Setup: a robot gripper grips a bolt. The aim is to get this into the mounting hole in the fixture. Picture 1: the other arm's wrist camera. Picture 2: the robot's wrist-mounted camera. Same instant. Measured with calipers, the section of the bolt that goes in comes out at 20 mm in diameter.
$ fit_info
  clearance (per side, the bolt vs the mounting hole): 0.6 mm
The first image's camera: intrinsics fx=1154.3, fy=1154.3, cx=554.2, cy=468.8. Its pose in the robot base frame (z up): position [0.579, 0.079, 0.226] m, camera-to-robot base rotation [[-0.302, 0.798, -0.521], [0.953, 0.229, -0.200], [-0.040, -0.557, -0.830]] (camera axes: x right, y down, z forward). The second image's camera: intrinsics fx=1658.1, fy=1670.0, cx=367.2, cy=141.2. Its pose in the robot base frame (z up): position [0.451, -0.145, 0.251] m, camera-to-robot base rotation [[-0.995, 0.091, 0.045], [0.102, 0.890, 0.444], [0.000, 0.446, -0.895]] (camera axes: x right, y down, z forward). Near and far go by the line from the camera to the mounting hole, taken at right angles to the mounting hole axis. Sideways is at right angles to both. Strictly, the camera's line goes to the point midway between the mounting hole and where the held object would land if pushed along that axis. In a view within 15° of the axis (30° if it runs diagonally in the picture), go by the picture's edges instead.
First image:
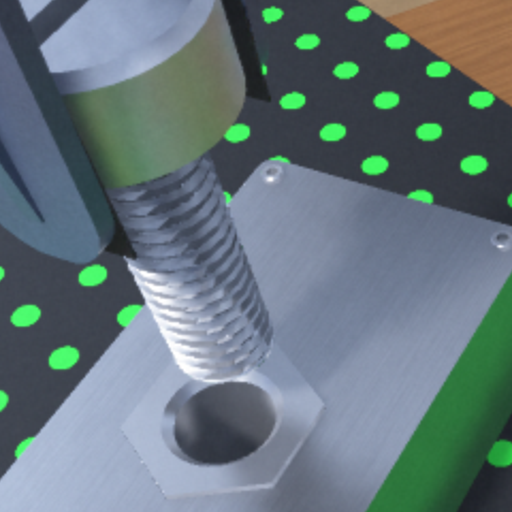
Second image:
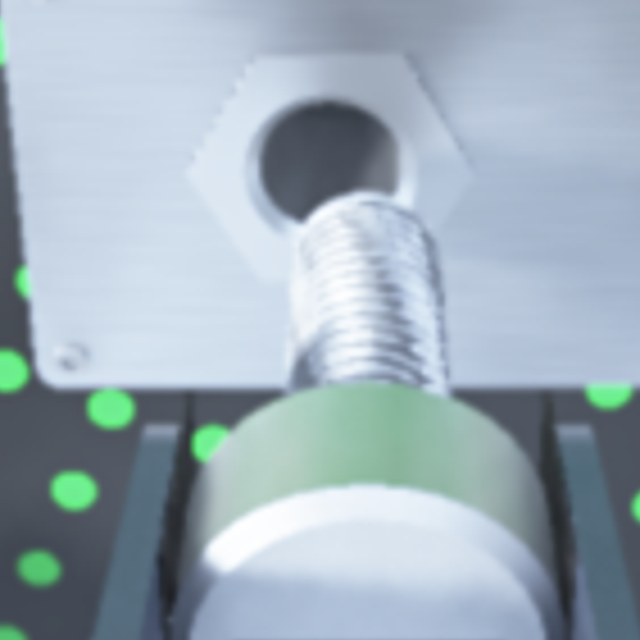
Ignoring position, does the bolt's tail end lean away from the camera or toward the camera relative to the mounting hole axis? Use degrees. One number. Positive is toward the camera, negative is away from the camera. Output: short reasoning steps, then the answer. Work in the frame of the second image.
If it were straight, the bolt would be seen about 30° from end-on
It's seen about 30° from end-on
Its tail end leans 30 - 30 = 0°
Answer: 0

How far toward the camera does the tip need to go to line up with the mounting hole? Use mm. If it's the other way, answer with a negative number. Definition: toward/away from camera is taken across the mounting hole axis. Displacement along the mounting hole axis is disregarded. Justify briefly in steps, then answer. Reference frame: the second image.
The second image: tip at (367, 254), mounting hole at (330, 173)
The first image: tip at (225, 345), mounting hole at (222, 415)
Let g be the gap along the axis, d the offset away from the second image's camera, and s the offset to the right in the second image
s ≈ 5.4 mm
In the second image it looks 10.7 mm out along the axis: 0.46 g + 0.89 d - 0.02 s = 10.7
In the first image it looks 12.1 mm out along the axis: 0.65 g - 0.61 d + 0.46 s = 12.1
Solving: g = 17.6 mm, d = 3.0 mm
Answer: +3.0

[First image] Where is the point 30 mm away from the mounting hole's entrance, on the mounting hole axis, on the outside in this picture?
(176, 318)

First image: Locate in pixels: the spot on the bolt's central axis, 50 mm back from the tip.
(137, 141)

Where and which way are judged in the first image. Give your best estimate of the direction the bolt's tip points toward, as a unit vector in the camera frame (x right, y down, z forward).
[0.04, 0.56, 0.83]

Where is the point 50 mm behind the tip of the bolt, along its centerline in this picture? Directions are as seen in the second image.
(367, 489)

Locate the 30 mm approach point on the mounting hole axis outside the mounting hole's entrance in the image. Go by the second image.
(326, 283)

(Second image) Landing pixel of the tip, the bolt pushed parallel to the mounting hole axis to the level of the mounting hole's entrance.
(367, 192)

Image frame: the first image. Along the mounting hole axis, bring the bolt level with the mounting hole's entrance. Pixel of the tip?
(249, 400)

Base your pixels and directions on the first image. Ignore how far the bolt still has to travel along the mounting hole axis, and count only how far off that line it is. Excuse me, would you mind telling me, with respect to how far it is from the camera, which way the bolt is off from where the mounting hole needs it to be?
Too far from the camera
